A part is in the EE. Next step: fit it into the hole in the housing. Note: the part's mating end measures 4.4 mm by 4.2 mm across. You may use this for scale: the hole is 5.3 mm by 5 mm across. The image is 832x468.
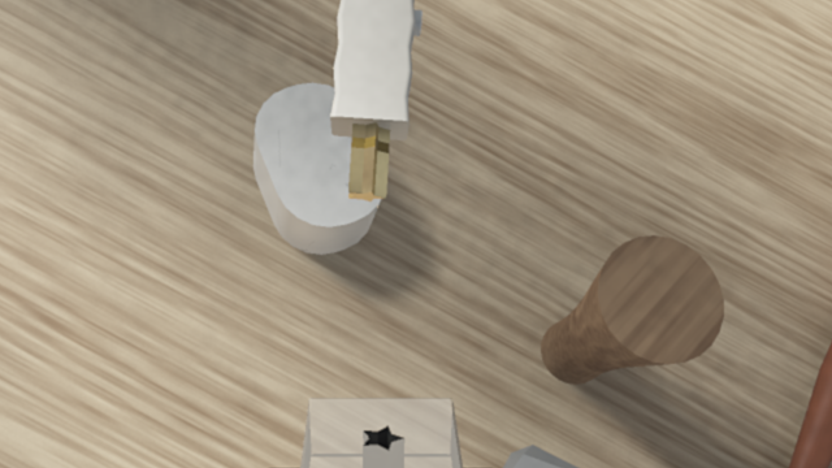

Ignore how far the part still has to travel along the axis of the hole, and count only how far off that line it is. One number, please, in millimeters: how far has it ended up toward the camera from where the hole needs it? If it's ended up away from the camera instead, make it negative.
-5.0 mm
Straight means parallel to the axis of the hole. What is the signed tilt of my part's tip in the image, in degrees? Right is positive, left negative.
-4°
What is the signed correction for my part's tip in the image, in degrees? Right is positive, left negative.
4°
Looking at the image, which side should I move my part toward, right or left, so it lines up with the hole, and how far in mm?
Right, 1.9 mm
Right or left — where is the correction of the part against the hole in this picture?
Right
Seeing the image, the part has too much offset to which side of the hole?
The left
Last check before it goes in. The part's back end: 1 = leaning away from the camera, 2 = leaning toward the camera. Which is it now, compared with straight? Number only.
1
